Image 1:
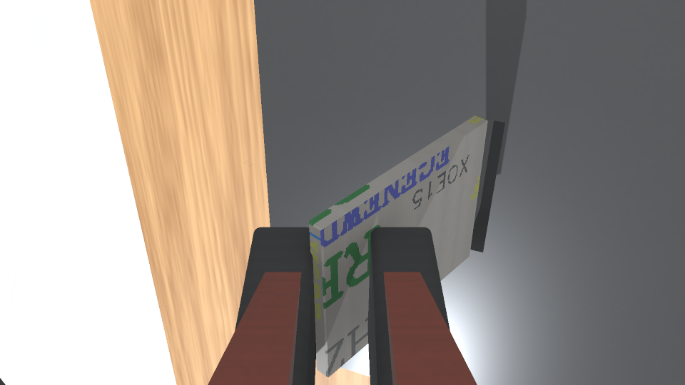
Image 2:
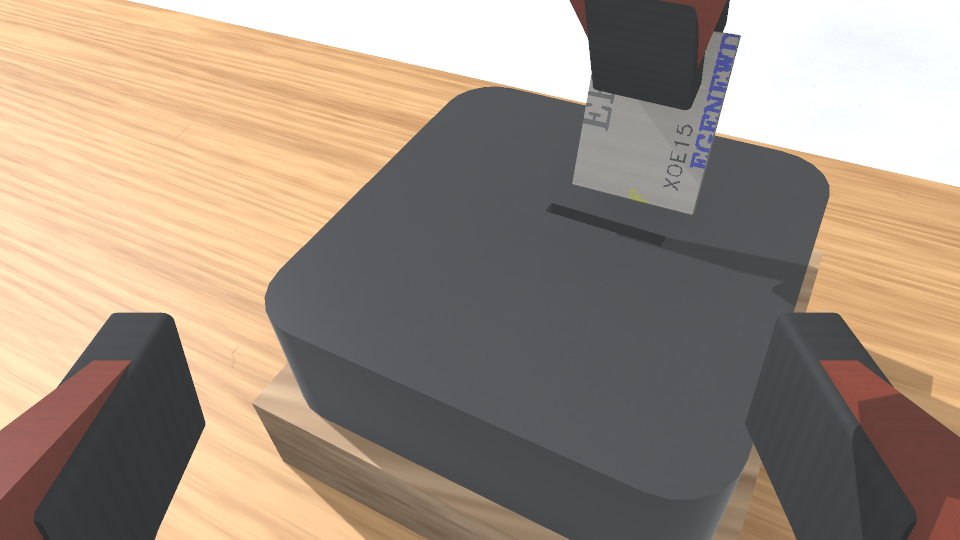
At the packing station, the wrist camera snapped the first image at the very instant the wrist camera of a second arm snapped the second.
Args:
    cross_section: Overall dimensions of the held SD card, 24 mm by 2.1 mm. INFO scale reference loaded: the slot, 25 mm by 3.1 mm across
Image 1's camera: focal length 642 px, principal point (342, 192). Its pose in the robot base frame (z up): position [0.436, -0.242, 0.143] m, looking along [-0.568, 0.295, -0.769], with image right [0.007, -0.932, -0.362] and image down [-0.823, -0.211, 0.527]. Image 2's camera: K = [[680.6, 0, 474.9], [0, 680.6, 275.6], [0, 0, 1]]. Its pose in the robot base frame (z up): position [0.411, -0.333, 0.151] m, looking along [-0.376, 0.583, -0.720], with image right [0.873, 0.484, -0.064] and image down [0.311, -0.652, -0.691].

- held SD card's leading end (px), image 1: (472, 190)
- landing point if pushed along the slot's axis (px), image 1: (483, 163)
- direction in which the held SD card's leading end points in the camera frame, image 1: [0.68, -0.43, 0.59]
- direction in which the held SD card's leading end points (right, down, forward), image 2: [-0.10, 0.89, 0.44]
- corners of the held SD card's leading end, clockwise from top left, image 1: (475, 115), (488, 120), (470, 255), (459, 249)
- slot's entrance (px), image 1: (483, 190)
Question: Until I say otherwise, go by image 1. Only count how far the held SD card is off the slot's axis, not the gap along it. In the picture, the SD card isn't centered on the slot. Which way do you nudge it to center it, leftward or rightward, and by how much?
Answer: Rightward, 1.5 mm
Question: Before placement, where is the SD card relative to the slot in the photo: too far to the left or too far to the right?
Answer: It's too far to the left.
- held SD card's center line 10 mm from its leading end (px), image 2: (642, 148)
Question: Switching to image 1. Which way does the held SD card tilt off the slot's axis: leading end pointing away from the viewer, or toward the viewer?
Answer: toward
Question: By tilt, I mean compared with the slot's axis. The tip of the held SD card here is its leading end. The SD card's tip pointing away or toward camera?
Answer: toward
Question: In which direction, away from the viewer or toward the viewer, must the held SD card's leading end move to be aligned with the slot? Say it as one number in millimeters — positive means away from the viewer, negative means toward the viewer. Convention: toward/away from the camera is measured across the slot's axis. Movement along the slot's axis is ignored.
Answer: 4.6
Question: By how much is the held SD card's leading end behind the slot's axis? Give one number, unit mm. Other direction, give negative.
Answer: -4.6
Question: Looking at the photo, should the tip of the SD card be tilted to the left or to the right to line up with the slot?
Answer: To the left.
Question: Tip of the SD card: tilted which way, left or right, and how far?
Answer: 21° to the right
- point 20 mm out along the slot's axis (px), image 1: (455, 267)
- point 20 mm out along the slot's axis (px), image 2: (611, 142)
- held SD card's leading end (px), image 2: (631, 198)
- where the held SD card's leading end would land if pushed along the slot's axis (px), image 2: (627, 228)
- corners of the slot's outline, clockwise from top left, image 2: (551, 202), (666, 236), (661, 246), (545, 211)
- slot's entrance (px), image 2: (604, 223)
